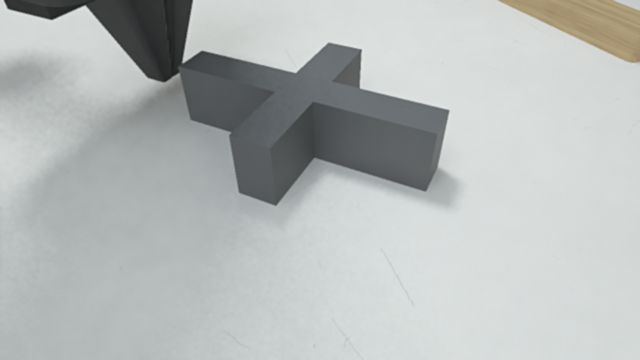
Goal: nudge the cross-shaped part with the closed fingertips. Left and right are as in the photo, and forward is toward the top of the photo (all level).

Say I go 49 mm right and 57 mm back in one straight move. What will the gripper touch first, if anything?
The cross-shaped part
